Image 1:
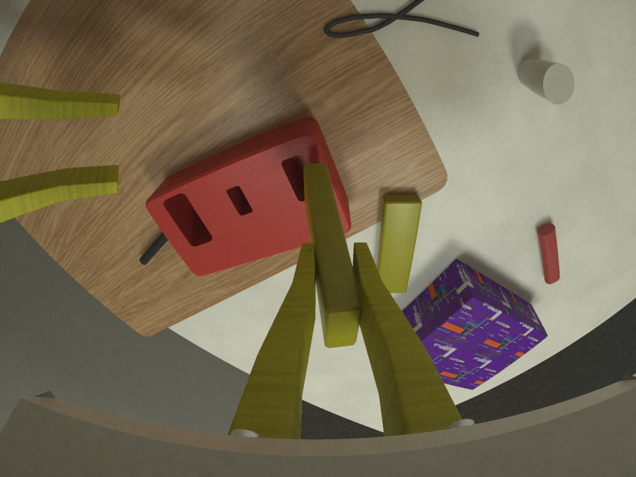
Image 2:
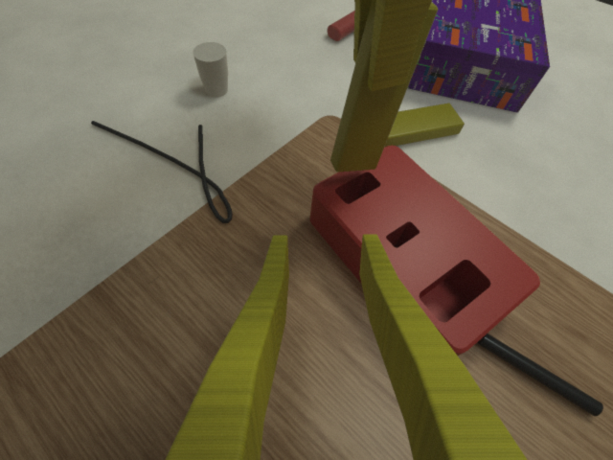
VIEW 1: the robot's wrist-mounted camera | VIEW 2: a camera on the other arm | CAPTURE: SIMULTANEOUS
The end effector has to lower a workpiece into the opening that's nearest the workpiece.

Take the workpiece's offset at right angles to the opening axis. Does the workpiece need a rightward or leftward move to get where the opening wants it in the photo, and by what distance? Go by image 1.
Leftward, 8 mm
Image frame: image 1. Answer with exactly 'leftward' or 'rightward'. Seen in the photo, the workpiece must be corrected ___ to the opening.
leftward
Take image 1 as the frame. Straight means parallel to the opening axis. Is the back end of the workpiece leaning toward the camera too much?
No
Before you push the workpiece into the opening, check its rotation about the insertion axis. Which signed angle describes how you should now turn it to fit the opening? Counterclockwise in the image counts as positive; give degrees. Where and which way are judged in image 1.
+20°
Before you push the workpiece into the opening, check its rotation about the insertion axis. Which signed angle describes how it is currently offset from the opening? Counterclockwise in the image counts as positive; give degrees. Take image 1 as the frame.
-20°
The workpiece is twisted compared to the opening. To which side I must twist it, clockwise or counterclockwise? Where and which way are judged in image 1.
Counterclockwise
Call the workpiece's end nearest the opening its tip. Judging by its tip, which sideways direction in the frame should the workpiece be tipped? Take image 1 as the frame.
Right
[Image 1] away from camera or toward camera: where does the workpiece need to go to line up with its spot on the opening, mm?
away from camera, 3 mm
